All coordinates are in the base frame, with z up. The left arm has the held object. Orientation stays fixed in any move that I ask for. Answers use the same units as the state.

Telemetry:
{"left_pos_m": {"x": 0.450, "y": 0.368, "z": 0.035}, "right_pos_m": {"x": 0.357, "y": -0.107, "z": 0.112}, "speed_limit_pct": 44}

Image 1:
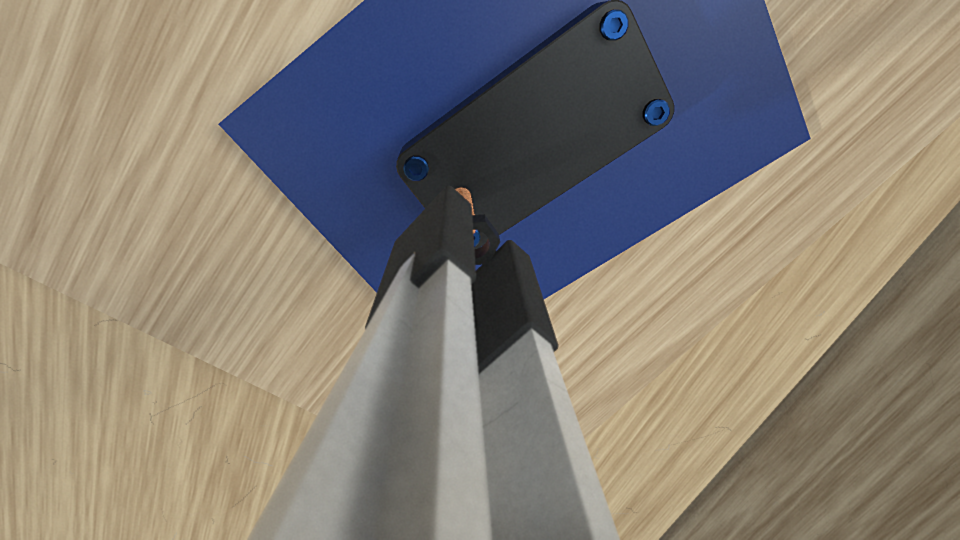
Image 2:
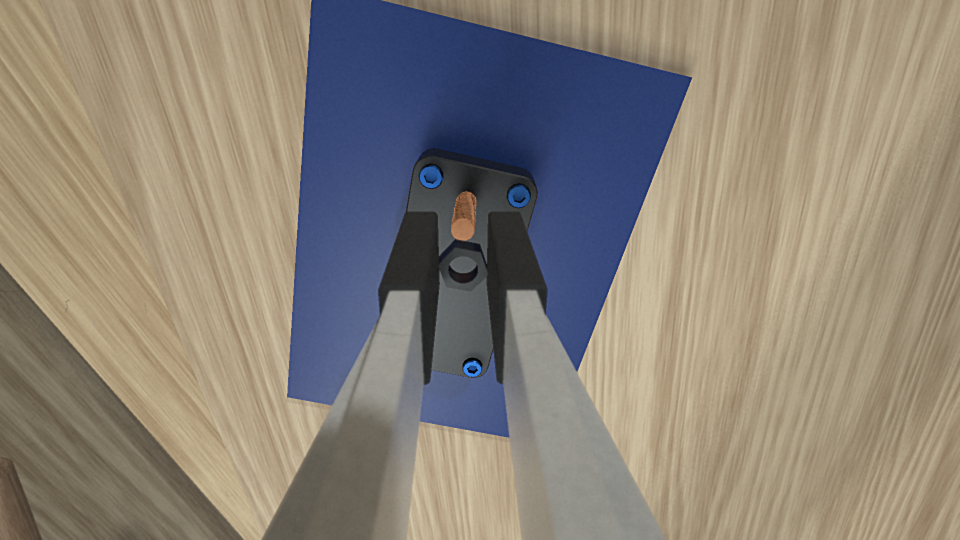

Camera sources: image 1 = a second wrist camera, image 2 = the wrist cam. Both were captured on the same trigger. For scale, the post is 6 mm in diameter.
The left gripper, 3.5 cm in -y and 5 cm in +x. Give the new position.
{"x": 0.500, "y": 0.333, "z": 0.035}
